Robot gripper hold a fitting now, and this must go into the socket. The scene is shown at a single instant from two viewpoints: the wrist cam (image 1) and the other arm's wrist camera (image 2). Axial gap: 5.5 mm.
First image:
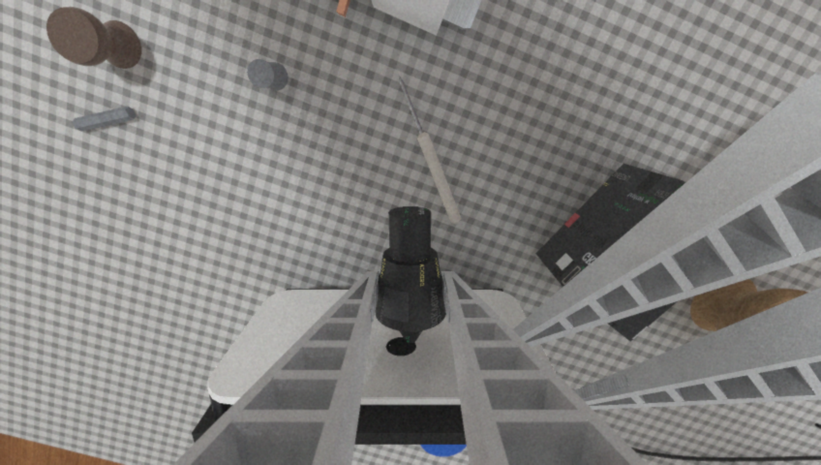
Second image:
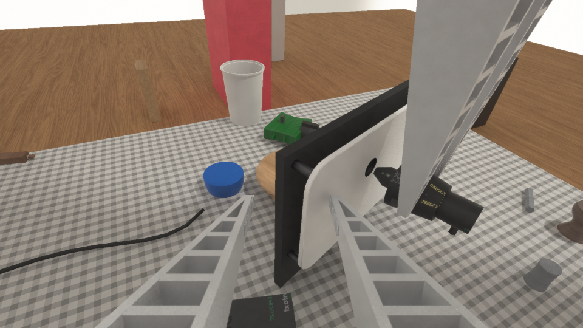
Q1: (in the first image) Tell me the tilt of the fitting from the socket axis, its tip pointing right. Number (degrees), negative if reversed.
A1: 0
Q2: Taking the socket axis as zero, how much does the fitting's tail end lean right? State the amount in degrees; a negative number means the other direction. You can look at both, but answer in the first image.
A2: 0
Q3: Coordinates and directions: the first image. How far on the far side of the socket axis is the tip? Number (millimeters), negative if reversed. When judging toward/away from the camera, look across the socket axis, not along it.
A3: -2.7
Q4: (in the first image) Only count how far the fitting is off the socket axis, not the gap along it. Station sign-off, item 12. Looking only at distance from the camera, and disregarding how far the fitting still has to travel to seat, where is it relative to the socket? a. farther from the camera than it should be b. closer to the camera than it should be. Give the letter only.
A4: b
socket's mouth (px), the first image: (401, 346)
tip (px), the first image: (410, 339)
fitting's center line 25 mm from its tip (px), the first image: (410, 288)
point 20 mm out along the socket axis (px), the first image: (400, 306)
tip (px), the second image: (375, 170)
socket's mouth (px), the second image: (370, 167)
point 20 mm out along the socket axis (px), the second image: (399, 182)
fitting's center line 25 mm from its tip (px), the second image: (415, 190)
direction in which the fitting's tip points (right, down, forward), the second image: [-0.73, -0.43, 0.53]
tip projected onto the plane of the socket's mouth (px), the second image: (368, 166)
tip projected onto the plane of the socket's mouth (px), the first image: (410, 350)
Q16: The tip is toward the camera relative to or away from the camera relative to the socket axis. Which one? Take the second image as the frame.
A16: toward
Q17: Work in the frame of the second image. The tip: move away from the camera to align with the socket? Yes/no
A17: yes
